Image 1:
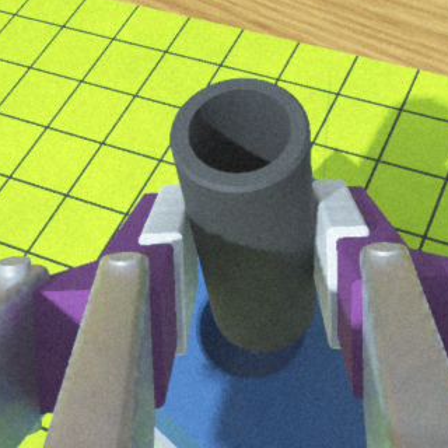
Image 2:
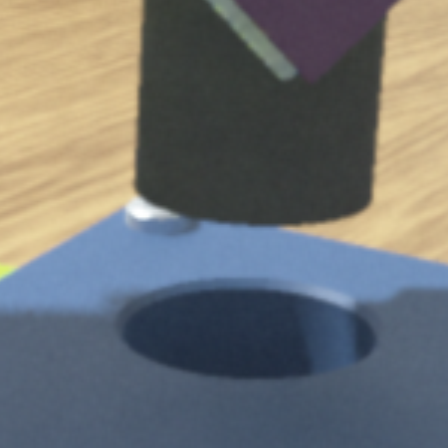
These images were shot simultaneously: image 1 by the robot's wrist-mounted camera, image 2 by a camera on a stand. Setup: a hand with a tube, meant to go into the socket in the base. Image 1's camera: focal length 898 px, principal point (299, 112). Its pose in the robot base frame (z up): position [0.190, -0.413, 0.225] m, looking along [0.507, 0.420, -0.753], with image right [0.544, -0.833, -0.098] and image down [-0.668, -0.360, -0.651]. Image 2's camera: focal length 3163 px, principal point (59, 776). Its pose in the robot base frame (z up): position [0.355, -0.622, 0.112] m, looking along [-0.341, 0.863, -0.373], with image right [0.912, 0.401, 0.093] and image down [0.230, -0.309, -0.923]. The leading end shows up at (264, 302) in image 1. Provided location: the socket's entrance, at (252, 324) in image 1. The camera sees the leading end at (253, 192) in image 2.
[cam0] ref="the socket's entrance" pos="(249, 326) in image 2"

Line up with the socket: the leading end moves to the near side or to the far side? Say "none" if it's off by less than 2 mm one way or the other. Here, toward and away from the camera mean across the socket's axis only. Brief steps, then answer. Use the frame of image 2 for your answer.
Image 2: leading end at (253, 192), socket at (249, 326)
Image 1: leading end at (264, 302), socket at (252, 324)
Let g be the gap along the axis, d the offset away from image 2's camera, and s the offset to the right in image 2
s ≈ -0.2 mm
In image 2 it looks 12.6 mm out along the axis: 0.93 g + 0.37 d = 12.6
In image 1 it looks 2.7 mm across the axis (right is positive): -0.96 d + 0.28 s = 2.7
Solving: g = 14.7 mm, d = -2.9 mm
=> far side
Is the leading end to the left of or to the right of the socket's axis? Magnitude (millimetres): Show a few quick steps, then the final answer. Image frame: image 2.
Leading end at (253, 192), socket at (249, 326)
Gap along the axis ≈ 14.7 mm
Pushed straight in, it lands at (247, 337)
Its miss has a component of 1.7 px left
Scale that way ≈ 10.3 px/mm
Offset = 1.7 / 10.3 = 0.2 mm
=> left, 0.2 mm
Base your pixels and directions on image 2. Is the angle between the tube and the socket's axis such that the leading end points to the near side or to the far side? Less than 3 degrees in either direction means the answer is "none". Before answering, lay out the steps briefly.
Leading end at (253, 192)
10 mm back along its center line: (259, 87)
If it were straight, that would be at (257, 89)
The difference has a component of 2.2 px to the far side
At about 3.36 px/mm, that's 2.2 / 3.36 = 0.7 mm
Its rear end leans asin(0.7 / 10) = 4° that way, so its leading end points to the near side
=> near side
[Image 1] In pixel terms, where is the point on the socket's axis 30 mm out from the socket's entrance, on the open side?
(250, 268)
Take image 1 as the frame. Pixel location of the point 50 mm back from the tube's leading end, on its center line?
(246, 177)
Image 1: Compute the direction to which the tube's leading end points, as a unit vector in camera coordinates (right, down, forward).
[0.03, 0.60, 0.80]
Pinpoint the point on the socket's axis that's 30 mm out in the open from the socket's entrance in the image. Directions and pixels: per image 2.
(261, 24)
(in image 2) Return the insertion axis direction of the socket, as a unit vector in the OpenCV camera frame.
[-0.01, 0.87, 0.50]
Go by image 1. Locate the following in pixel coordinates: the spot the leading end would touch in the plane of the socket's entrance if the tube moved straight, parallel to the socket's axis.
(264, 327)
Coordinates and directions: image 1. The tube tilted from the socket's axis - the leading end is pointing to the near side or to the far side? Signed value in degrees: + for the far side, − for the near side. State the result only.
-2
